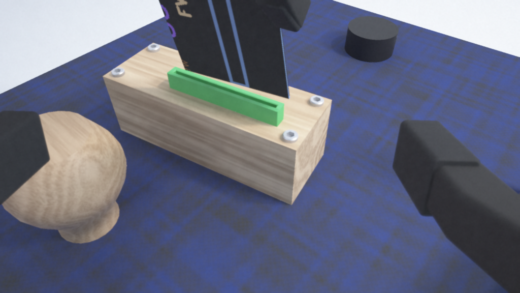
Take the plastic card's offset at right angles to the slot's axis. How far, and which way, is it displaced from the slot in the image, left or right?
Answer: 5.3 mm right
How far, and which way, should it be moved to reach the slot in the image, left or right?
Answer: 5.3 mm left
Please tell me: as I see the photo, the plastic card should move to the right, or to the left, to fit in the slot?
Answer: To the left
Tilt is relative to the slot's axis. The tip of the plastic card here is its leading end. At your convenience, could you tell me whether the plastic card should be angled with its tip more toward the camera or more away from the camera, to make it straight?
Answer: Toward
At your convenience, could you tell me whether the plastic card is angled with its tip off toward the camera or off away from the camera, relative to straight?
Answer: Away
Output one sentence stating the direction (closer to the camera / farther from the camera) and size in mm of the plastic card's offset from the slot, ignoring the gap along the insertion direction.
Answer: The plastic card is 3.8 mm closer to the camera.
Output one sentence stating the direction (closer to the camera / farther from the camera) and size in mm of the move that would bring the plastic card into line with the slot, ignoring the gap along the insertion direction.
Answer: Move it 3.8 mm farther from the camera.
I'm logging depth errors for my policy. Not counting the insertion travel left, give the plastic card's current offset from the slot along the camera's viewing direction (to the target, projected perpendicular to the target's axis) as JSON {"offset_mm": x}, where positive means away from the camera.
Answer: {"offset_mm": -3.8}
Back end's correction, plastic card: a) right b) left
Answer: a
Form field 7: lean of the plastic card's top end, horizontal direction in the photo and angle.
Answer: Left, 9°
